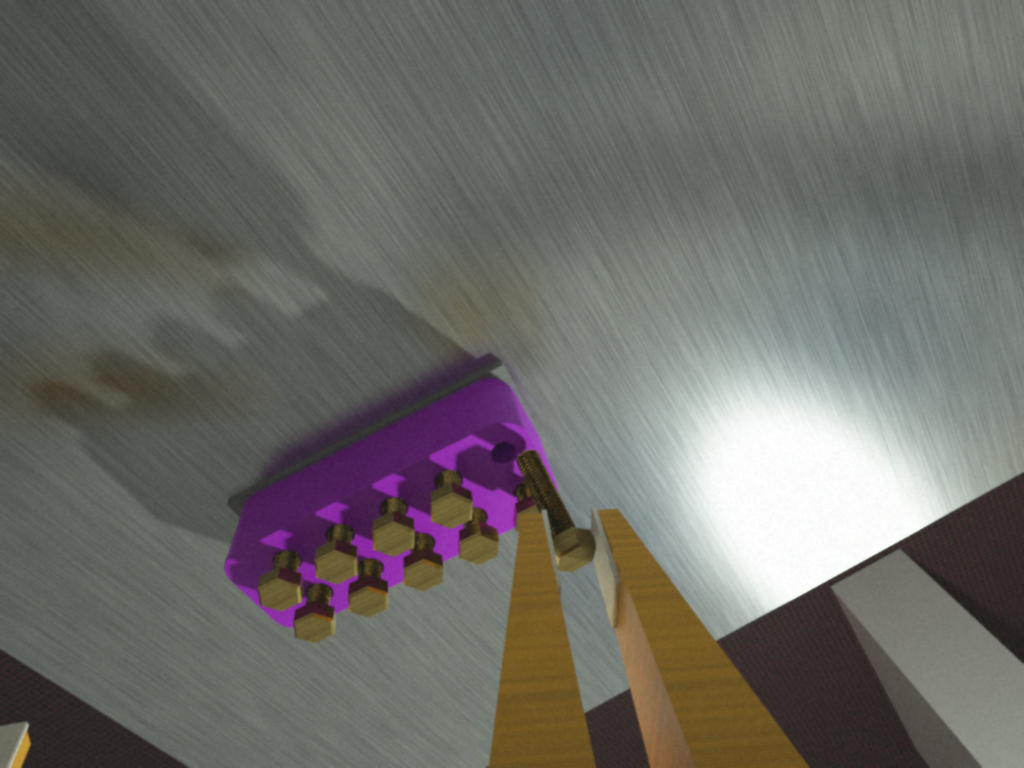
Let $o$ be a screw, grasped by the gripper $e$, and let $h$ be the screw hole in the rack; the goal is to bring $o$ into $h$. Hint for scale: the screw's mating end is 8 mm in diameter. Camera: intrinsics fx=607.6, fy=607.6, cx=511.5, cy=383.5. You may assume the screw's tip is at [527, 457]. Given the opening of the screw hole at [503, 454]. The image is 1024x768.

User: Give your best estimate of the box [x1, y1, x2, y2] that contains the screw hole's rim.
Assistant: [491, 443, 516, 464]
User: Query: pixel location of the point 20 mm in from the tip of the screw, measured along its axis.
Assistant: [550, 506]
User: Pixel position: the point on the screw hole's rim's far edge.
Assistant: [506, 463]
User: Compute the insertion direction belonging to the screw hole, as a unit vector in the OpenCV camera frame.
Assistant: [-0.16, -0.47, 0.87]
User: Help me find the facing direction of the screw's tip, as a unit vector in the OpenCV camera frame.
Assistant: [-0.33, -0.64, 0.69]
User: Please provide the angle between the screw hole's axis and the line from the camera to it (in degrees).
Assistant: 36.1
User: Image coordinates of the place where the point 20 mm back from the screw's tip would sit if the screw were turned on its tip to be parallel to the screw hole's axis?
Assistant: [539, 497]
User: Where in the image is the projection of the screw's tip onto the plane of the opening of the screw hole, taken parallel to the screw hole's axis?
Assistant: [525, 450]
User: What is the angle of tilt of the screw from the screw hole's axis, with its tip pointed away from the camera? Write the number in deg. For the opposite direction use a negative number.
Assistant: -15.6
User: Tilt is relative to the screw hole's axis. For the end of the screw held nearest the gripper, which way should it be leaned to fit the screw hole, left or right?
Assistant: left
